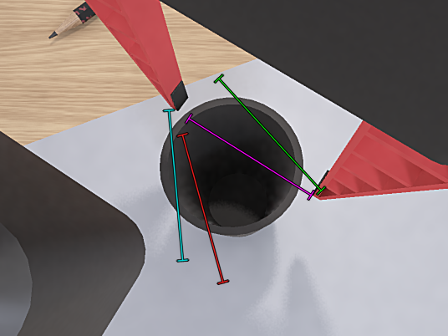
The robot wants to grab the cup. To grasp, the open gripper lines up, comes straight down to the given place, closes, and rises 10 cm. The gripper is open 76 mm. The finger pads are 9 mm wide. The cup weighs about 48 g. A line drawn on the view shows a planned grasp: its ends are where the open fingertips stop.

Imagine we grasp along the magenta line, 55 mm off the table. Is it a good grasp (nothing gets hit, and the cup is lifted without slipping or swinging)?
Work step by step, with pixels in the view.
Open fingertips: (188, 118) and (311, 195)
Way in: clear.
The fingers overlap it by 31 mm from their tips.
Width at the pads: 56 mm
Once gripped, the pads press on it about 20° from head-on.
Weight: about 48 g
Center of mass: (235, 187), 16 mm horizontally from the middle of where it's gripped
The pads can hold that.
Answer: Yes.
